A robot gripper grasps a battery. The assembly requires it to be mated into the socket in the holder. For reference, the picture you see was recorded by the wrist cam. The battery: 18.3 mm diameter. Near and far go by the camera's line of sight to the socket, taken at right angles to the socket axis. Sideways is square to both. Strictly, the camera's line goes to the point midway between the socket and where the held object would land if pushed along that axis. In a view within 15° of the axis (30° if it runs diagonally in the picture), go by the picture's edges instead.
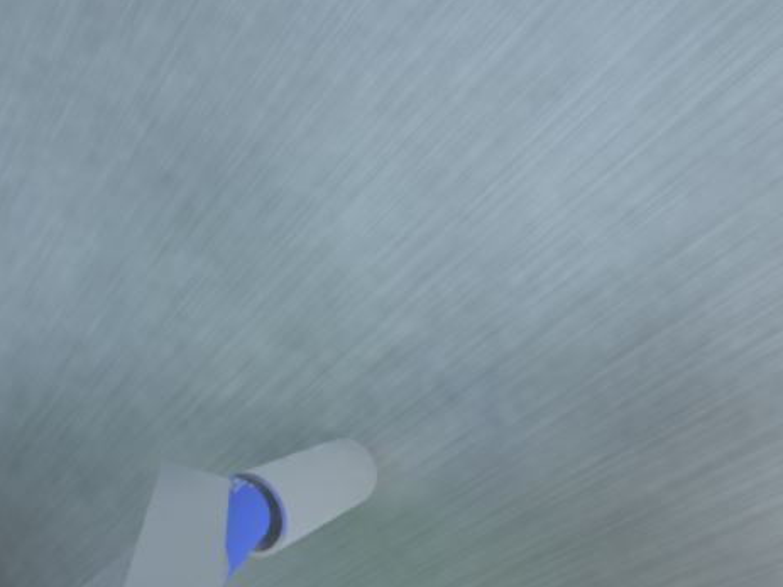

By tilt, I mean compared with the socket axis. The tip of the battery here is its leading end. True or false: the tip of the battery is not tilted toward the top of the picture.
False
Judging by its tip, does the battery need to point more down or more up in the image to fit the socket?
down
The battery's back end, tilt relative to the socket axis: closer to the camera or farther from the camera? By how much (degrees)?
Closer, 10 deg
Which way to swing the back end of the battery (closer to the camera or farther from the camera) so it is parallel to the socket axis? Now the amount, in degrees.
Farther, 10 deg
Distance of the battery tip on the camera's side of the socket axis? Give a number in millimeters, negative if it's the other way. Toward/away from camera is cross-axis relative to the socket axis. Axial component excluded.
-2
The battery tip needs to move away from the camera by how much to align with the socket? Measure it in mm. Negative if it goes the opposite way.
-2
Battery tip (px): [236, 511]
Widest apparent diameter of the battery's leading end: 73 px
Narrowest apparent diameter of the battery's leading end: 61 px
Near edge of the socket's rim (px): [278, 503]
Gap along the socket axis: 2 mm
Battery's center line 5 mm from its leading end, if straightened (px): [223, 516]
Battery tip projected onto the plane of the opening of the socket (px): [241, 508]
